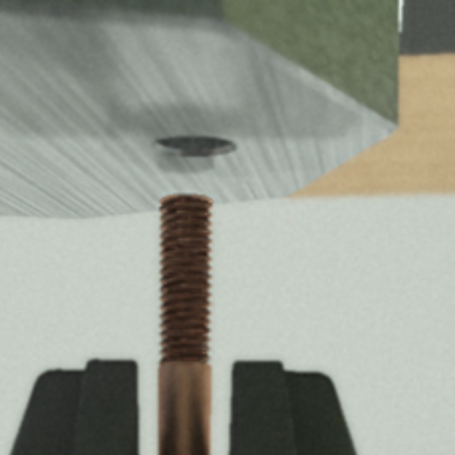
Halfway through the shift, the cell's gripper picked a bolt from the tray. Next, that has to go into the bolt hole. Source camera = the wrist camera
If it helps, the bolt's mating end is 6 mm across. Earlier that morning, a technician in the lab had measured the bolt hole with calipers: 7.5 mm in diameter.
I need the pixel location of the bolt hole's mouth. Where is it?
[193, 146]
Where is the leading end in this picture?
[186, 199]
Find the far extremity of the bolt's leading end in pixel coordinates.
[186, 206]
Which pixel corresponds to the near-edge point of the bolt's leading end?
[186, 192]
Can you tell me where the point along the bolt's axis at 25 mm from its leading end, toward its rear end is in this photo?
[184, 433]
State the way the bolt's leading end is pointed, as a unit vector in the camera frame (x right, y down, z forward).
[0.01, -1.00, 0.08]
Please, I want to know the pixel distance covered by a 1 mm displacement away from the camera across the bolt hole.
2.5
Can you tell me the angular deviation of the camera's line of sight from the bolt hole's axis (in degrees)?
76 degrees
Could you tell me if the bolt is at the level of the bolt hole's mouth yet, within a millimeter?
no
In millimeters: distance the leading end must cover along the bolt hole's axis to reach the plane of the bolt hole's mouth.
3.1 mm
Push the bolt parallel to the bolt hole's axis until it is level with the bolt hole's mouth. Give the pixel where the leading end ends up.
[186, 170]
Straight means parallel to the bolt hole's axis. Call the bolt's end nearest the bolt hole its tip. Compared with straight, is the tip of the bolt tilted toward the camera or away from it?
The tip is tilted 3° away from the camera.
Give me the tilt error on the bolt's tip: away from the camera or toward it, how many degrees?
Away from the camera, 3°
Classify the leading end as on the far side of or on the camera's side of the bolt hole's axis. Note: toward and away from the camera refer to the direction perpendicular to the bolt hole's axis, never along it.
far side
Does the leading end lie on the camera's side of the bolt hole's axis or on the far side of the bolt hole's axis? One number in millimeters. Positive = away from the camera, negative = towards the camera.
10.7
